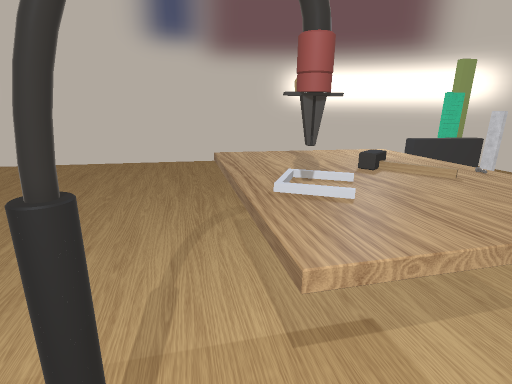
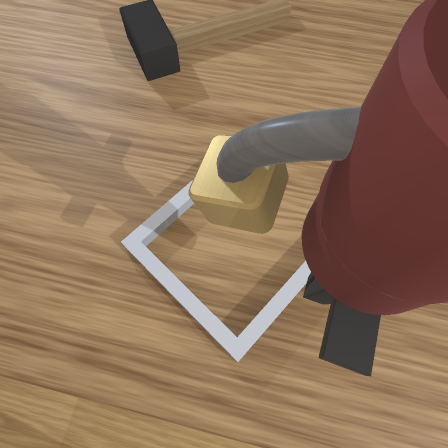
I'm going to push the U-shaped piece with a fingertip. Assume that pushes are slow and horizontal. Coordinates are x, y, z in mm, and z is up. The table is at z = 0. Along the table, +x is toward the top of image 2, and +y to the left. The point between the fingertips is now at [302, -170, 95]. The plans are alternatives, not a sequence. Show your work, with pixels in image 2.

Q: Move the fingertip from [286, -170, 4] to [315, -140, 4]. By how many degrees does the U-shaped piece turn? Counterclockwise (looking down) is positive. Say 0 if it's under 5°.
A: Center of mass: [217, 258]
Path: [291, 329] to [257, 297]
Looking along the push, its line passes 1 mm left of the center of mass.
That leaves almost no lever to turn it.
Answer: 0

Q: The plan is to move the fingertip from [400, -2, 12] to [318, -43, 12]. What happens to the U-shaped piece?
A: Center of mass: [217, 258]
Path: [122, 214] to [155, 292]
Looking along the push, its line passes 68 mm right of the center of mass.
Pushing on the right turns it counterclockwise.
Answer: It slides, and turns counterclockwise by about 25° (seen from above).

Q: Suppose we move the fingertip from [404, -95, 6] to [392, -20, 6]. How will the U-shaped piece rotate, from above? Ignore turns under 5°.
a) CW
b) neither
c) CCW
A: Center of mass: [217, 258]
Path: [211, 213] to [140, 223]
Looking along the push, its line passes 52 mm right of the center of mass.
Pushing on the right turns it counterclockwise.
Answer: c

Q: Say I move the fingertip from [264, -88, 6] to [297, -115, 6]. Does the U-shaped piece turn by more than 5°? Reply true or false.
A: Center of mass: [217, 258]
Path: [201, 355] to [231, 317]
Looking along the push, its line passes 46 mm right of the center of mass.
Pushing on the right turns it counterclockwise.
Answer: true
